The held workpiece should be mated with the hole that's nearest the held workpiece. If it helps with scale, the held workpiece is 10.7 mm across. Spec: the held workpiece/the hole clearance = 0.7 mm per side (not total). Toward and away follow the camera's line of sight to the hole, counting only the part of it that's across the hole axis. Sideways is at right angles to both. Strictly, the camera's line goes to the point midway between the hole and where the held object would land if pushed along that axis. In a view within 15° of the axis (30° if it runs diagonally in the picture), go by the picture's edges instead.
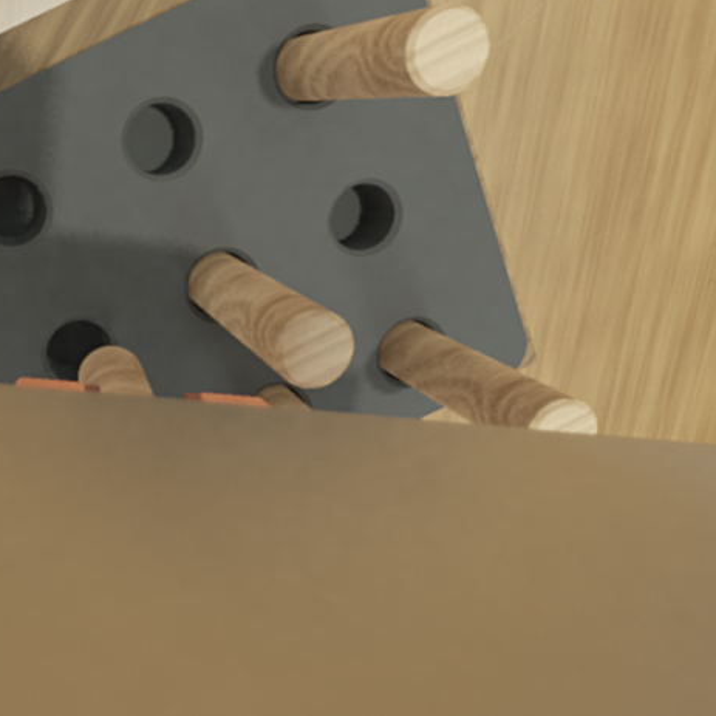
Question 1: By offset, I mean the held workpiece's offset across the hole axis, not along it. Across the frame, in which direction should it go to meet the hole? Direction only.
left
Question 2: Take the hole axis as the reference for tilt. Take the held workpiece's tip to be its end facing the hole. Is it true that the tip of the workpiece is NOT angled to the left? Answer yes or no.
yes
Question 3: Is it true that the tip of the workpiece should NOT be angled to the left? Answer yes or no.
no
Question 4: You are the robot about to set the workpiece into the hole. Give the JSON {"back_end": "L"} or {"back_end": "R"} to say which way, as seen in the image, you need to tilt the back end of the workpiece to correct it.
{"back_end": "R"}
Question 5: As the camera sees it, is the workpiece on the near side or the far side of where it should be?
the far side
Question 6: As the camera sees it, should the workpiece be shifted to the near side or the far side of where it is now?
the near side
